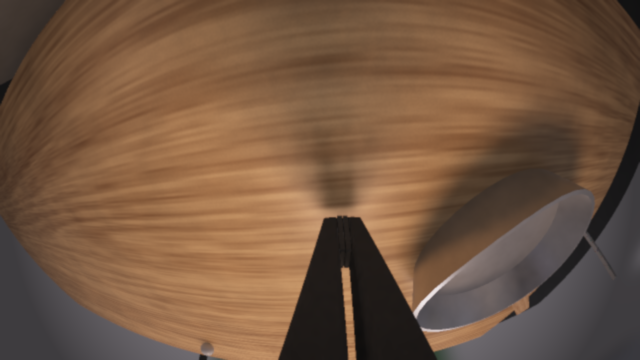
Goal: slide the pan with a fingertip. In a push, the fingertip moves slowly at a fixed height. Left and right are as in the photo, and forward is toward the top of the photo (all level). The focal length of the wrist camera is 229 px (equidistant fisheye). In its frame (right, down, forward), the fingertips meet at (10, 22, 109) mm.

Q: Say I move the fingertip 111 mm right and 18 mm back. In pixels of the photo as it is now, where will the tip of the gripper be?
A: (499, 233)

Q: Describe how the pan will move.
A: It slides, and turns clockwise by about 15° (seen from above).
